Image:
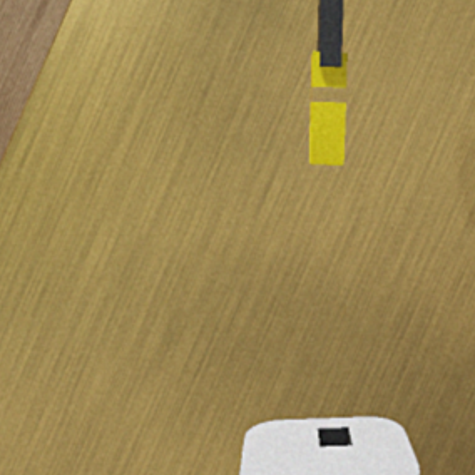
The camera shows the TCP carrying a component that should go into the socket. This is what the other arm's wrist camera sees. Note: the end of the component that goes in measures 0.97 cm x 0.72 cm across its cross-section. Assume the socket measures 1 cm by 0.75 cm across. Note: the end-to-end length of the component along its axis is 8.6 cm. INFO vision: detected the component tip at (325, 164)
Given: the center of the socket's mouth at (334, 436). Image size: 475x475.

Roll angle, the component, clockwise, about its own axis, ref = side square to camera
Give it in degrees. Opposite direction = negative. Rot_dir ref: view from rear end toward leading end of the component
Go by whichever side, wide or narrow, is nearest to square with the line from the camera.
-3
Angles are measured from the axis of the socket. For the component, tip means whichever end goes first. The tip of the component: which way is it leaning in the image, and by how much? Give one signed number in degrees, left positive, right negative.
2°
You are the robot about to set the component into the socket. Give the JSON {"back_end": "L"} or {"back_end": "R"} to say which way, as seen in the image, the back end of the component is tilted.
{"back_end": "R"}
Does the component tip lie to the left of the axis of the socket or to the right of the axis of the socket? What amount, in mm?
1.4 mm left
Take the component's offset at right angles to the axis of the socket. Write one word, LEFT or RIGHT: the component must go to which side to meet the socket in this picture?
RIGHT
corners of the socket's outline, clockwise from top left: (318, 428), (347, 427), (351, 445), (320, 446)
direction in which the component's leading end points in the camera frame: [-0.03, 0.97, 0.23]
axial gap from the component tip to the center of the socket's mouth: 66.6 mm
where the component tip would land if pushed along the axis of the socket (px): (328, 437)
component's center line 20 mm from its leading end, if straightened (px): (324, 70)
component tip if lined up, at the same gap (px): (332, 163)
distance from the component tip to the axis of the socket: 1.6 mm
